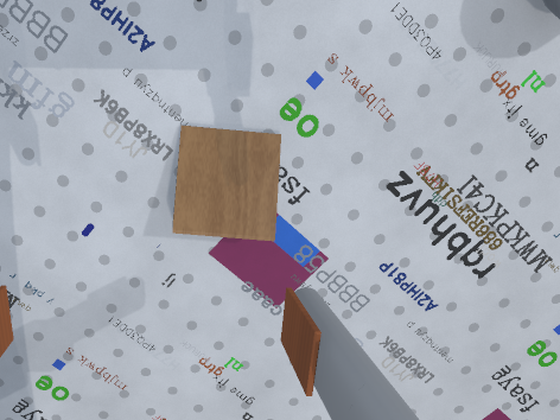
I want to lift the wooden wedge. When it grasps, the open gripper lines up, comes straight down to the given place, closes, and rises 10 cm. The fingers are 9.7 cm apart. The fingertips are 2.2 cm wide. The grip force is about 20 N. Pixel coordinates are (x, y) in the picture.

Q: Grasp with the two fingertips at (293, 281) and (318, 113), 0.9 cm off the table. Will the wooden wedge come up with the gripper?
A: No.
